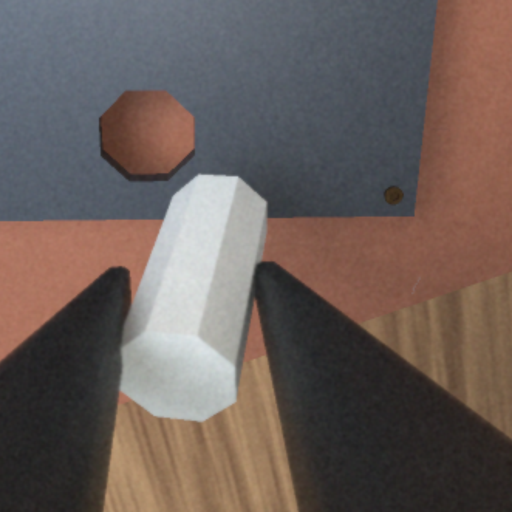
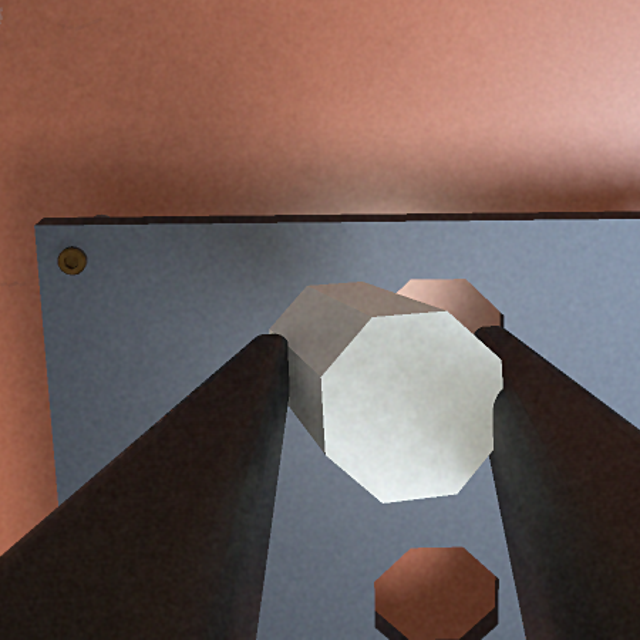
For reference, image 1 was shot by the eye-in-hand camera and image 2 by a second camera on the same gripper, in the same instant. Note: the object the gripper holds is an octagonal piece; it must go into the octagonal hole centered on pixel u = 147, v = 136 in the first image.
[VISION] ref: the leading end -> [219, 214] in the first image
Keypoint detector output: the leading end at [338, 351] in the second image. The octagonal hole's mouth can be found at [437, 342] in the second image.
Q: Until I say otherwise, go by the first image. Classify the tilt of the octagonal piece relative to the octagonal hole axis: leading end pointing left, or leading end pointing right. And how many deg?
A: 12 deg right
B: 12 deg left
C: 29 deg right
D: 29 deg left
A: A
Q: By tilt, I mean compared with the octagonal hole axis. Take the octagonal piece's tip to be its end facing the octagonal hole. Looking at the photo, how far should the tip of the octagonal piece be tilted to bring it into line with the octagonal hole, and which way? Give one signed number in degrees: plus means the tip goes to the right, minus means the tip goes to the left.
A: -12°
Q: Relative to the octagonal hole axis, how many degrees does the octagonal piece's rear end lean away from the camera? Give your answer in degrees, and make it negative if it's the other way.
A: 13
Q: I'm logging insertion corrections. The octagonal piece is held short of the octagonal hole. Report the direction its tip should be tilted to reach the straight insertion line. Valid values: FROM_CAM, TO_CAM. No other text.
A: FROM_CAM
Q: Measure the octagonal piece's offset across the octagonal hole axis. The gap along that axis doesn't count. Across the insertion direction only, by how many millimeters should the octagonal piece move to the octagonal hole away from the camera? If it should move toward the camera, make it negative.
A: -8 mm
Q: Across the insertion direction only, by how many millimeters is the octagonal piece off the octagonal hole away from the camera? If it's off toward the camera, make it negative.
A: +8 mm
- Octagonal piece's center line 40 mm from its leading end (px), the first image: [178, 366]
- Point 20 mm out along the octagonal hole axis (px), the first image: [142, 166]
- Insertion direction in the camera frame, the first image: [-0.04, -0.36, 0.93]
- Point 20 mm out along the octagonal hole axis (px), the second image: [446, 391]
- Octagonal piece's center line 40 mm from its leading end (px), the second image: [409, 402]
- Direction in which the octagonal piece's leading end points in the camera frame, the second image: [-0.24, -0.02, 0.97]
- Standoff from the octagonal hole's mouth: 25 mm
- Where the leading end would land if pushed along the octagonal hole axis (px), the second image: [342, 294]
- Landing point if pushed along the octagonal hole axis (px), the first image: [214, 171]
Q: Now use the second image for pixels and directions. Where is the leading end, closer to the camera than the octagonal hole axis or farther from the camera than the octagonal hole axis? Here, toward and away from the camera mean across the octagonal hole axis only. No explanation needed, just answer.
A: Closer
